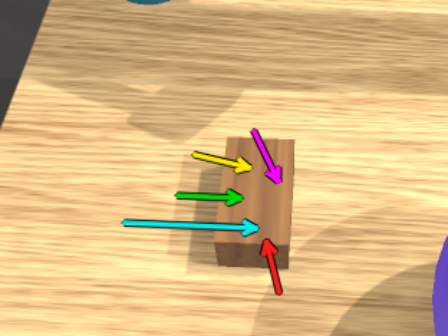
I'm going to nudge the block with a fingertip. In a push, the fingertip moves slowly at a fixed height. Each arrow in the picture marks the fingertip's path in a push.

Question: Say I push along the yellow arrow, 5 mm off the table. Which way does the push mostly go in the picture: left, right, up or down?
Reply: right

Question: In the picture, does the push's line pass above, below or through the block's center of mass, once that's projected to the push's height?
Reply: Above it

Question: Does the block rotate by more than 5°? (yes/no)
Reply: yes
